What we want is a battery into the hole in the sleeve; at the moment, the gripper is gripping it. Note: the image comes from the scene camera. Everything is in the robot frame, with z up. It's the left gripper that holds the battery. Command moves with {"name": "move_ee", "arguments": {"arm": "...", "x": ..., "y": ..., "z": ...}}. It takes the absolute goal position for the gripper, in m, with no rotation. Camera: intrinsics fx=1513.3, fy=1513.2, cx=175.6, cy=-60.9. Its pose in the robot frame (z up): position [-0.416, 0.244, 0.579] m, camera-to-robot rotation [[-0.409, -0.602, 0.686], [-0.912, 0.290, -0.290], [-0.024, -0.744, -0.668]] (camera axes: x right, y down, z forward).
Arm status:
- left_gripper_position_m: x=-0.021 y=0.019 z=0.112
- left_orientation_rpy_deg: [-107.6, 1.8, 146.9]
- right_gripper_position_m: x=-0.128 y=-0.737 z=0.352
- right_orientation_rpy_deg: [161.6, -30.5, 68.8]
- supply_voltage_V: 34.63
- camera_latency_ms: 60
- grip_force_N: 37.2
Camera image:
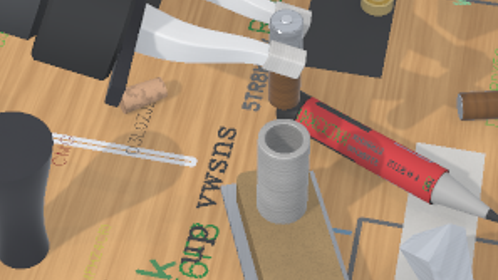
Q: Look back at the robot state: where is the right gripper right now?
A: x=-0.128 y=-0.737 z=0.352

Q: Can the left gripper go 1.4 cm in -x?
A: {"name": "move_ee", "arguments": {"arm": "left", "x": -0.035, "y": 0.019, "z": 0.112}}
